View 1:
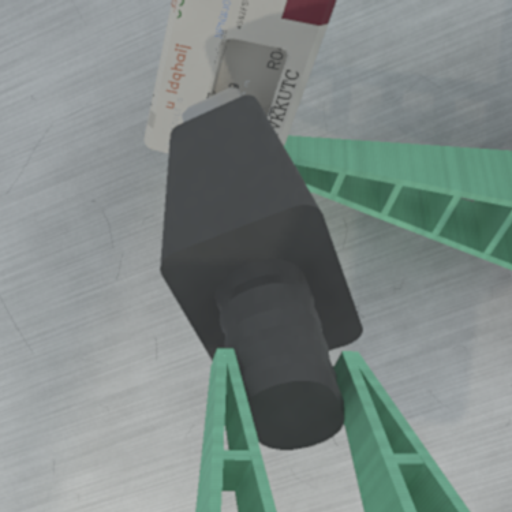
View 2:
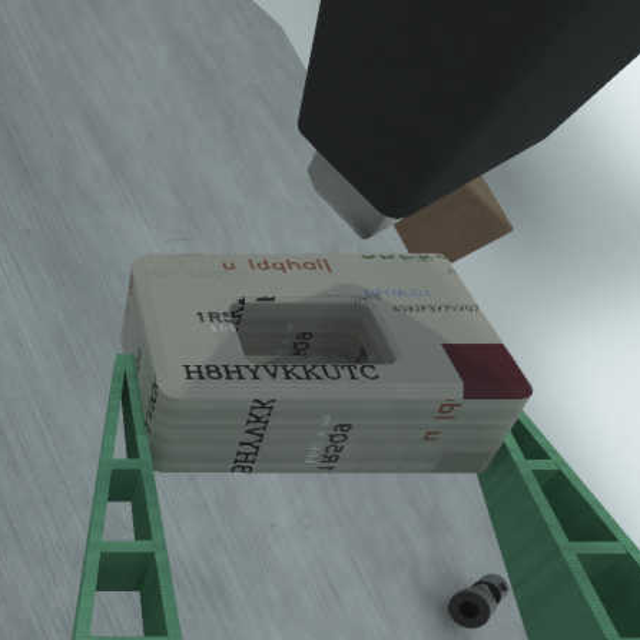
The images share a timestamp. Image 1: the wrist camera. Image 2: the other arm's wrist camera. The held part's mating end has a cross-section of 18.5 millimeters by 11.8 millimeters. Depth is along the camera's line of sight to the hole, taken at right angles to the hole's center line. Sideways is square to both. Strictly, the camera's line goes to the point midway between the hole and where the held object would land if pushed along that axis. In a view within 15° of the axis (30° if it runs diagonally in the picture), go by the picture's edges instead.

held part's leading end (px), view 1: [221, 124]
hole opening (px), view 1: [243, 87]
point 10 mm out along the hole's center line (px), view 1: [234, 112]
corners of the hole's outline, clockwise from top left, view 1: [224, 38], [288, 51], [261, 133], [203, 119]
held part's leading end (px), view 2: [384, 187]
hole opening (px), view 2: [311, 329]
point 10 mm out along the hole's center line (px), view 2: [331, 269]
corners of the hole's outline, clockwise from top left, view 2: [228, 299], [368, 299], [401, 361], [248, 361]
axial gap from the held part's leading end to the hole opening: 21.2 mm
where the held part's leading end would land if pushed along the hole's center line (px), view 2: [334, 322]
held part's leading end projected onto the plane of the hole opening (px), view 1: [241, 70]
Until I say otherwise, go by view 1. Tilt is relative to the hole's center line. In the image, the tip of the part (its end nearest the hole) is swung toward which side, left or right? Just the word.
left
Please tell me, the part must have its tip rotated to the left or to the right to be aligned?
To the right.
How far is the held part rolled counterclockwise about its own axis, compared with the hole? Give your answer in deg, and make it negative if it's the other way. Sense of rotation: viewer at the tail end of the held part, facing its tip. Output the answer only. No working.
31.4
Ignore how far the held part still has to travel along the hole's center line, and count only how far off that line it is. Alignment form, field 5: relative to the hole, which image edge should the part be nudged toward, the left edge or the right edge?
Right edge
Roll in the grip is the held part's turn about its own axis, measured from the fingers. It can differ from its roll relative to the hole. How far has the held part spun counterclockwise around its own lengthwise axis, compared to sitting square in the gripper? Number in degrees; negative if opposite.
31.4
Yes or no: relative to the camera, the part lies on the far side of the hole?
No
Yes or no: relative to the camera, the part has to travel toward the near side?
No
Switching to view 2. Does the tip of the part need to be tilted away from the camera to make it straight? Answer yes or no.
no
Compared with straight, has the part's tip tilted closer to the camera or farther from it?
Farther from the camera.
